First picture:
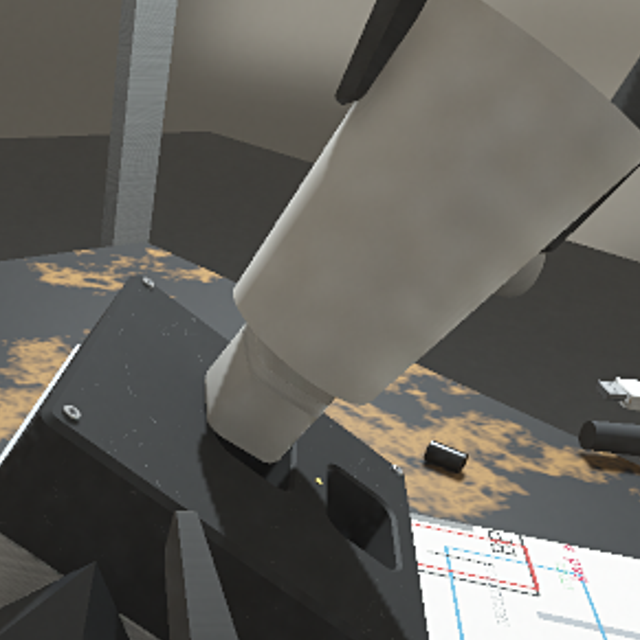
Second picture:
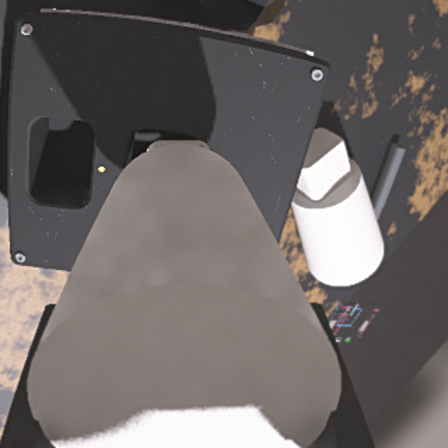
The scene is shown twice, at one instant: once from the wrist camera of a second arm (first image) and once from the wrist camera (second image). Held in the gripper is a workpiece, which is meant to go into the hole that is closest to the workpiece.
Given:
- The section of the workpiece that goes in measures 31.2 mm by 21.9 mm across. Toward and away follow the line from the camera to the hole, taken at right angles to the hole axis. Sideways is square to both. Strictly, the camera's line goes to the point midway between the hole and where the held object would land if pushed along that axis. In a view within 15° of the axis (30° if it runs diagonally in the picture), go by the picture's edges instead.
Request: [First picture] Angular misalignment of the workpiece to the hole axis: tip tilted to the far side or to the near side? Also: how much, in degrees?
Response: near side, 1 degree
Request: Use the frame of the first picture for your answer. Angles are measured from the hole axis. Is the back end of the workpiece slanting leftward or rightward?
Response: It slants leftward.
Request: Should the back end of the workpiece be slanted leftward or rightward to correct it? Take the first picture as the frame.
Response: It should be slanted rightward.
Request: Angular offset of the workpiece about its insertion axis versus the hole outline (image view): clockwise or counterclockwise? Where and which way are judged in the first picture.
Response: counterclockwise
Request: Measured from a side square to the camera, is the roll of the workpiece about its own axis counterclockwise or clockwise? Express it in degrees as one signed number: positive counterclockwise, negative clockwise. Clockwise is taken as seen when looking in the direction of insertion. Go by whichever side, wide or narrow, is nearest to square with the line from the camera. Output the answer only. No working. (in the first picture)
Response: 22
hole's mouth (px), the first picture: (257, 437)
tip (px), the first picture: (238, 418)
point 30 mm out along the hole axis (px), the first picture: (336, 354)
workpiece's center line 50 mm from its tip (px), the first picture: (370, 264)
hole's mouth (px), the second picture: (158, 176)
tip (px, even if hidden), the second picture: (178, 180)
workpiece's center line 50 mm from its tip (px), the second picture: (180, 257)
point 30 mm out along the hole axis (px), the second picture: (153, 212)
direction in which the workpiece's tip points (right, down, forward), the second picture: [-0.09, -0.62, 0.78]
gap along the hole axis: 1.1 mm
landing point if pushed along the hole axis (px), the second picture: (178, 179)
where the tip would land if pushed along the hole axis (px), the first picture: (235, 421)
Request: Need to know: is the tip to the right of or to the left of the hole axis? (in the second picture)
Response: right
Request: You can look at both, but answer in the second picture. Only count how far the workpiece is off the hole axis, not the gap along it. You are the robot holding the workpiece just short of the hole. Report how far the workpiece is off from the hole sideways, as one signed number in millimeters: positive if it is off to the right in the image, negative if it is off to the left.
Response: +7.4 mm
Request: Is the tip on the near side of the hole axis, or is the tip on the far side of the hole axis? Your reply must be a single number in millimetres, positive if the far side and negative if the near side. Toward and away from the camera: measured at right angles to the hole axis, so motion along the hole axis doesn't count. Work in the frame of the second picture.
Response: 0.6
